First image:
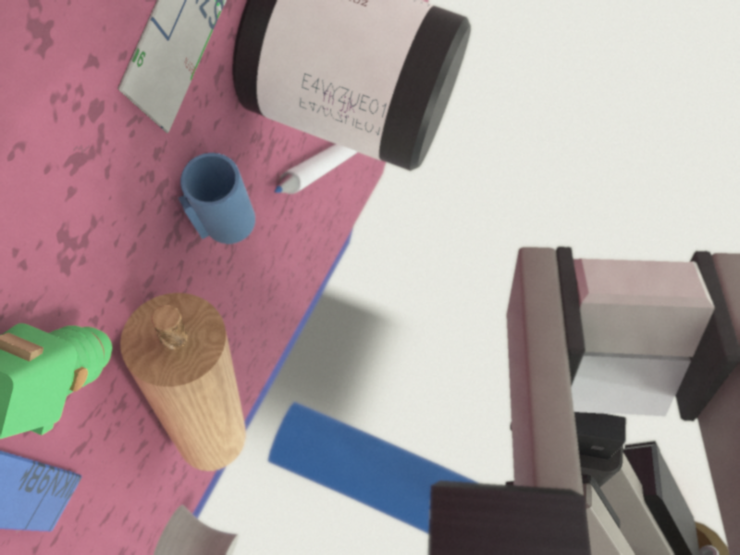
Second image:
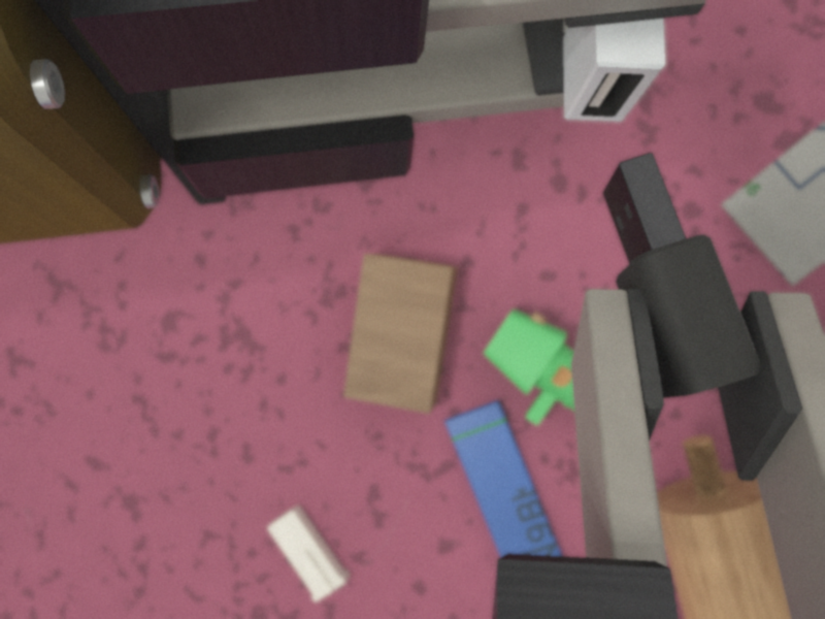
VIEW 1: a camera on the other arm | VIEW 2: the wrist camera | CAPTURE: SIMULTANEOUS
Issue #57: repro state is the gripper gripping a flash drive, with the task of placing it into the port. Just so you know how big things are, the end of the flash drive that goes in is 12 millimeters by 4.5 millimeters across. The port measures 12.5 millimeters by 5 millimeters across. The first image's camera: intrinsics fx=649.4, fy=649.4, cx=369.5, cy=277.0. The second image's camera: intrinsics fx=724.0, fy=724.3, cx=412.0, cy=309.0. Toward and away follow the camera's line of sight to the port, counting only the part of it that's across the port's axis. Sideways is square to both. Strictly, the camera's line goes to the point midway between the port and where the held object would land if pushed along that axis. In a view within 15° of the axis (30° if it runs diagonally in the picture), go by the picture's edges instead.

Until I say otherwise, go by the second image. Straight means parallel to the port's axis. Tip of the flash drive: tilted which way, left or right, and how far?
18° to the left
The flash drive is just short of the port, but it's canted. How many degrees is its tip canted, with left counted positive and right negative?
+18°
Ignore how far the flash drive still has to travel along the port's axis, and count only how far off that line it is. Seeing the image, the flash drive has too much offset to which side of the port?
The right
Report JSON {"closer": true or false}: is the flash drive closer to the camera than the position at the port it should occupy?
{"closer": false}
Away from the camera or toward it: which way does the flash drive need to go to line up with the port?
toward
